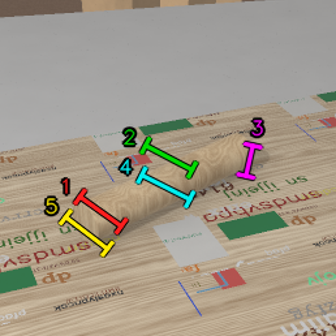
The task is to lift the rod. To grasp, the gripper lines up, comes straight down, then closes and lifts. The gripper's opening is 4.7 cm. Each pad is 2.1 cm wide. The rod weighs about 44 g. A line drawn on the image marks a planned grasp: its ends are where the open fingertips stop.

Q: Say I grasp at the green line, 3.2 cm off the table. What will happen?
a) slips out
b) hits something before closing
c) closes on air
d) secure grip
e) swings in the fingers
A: c
